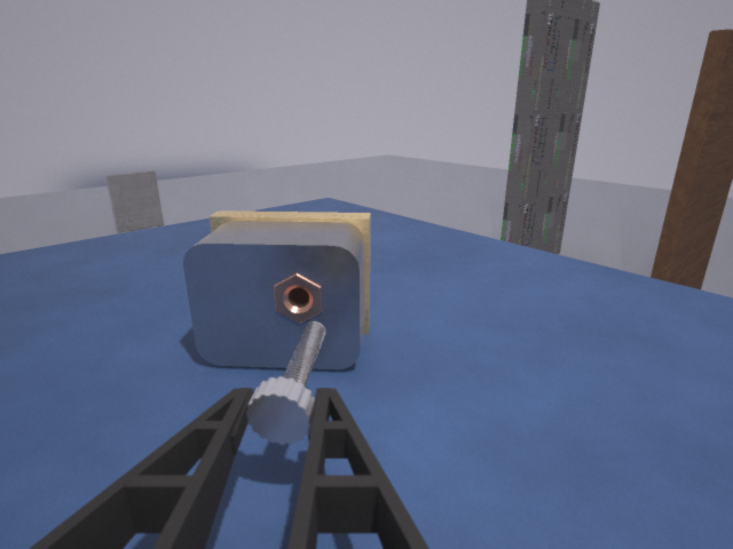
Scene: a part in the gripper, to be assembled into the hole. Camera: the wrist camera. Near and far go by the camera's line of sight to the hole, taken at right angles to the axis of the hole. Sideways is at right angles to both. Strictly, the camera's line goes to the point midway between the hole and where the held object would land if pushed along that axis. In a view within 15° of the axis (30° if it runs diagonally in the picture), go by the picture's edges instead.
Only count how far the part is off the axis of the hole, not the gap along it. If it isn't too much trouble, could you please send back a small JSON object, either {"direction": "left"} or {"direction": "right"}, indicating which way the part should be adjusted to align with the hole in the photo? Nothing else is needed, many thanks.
{"direction": "left"}
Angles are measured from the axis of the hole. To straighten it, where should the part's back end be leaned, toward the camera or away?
It should be leaned toward the camera.
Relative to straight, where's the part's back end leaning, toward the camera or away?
It's leaning away from the camera.
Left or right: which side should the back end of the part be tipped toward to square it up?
Right
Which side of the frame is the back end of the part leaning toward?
Left
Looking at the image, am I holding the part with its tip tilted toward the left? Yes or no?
No
